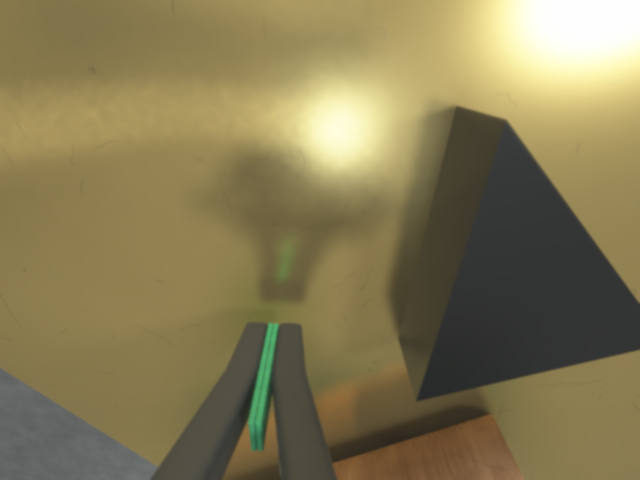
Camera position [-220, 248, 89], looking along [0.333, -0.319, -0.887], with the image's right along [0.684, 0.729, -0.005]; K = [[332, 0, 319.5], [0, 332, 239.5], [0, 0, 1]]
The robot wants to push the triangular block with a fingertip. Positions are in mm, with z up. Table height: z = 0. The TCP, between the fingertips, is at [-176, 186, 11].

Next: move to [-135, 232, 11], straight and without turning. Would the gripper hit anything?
Yes.

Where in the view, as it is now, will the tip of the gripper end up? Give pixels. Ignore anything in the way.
[473, 334]

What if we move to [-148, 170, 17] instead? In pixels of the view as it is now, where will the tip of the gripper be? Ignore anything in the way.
[299, 417]
